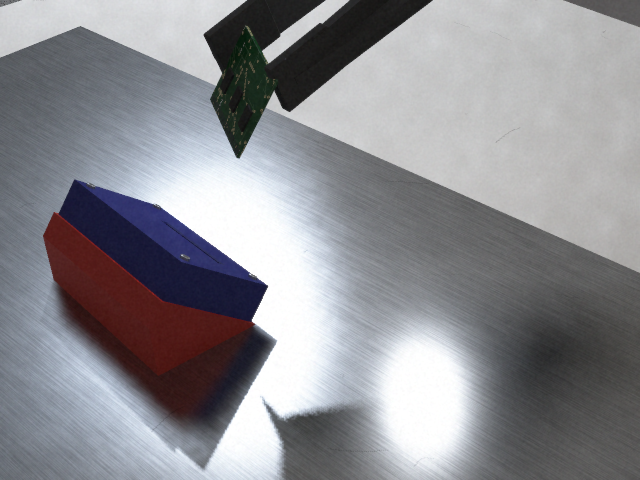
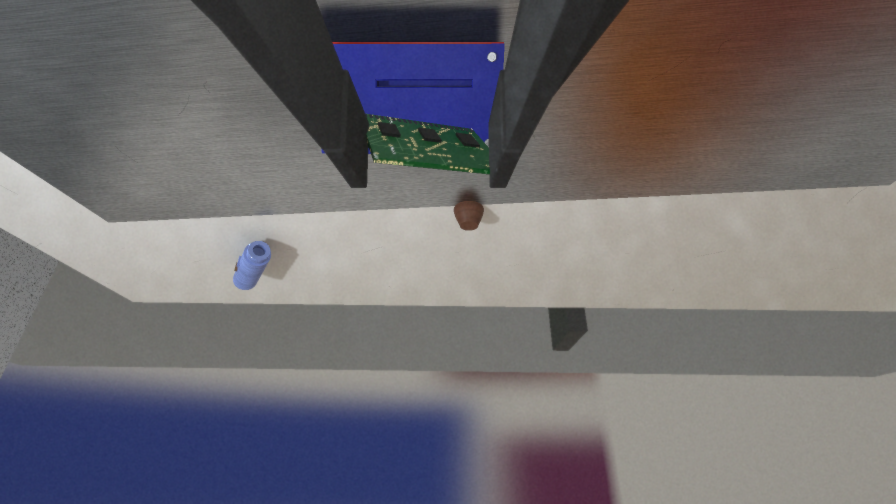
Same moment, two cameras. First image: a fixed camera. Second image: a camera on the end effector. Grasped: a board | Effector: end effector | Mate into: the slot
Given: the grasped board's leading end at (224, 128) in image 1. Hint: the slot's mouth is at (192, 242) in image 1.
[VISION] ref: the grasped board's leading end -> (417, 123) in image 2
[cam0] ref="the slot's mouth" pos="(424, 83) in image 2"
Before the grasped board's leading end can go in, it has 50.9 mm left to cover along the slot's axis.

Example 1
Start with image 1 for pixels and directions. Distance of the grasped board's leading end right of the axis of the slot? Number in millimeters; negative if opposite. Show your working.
Leading end at (224, 128), slot at (192, 242)
Gap along the axis ≈ 50.9 mm
Pushed straight in, it lands at (172, 236)
Its miss has a component of 19.9 px left
Scale that way ≈ 2.36 px/mm
Offset = 19.9 / 2.36 = 8.4 mm
Answer: -8.4

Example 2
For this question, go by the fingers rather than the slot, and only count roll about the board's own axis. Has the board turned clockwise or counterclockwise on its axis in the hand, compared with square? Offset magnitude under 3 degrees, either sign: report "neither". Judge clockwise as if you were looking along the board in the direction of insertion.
clockwise

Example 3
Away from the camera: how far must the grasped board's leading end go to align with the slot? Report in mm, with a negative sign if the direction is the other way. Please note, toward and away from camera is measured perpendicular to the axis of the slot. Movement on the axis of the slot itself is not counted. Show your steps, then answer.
Leading end at (224, 128), slot at (192, 242)
Gap along the axis ≈ 50.9 mm
Pushed straight in, it lands at (172, 236)
Its miss has a component of 3.5 px toward the camera
Scale that way ≈ 0.42 px/mm
Offset = 3.5 / 0.42 = 8.3 mm
Answer: 8.3

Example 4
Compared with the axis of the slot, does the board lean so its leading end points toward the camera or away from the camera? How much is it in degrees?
away, 22 degrees

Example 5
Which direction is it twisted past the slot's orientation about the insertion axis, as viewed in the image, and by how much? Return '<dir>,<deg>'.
clockwise,12
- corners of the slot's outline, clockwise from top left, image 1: (162, 221), (167, 222), (223, 264), (218, 262)
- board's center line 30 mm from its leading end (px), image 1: (253, 68)
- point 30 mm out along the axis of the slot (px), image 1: (221, 179)
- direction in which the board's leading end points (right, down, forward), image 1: [-0.44, 0.76, 0.48]
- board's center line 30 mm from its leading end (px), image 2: (439, 156)
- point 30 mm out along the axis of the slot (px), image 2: (419, 86)
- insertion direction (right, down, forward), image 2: [0.02, -0.37, 0.93]
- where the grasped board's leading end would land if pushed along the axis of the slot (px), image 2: (426, 110)

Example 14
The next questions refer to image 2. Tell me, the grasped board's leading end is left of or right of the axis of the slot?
right

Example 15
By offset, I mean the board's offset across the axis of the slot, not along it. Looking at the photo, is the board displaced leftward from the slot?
No
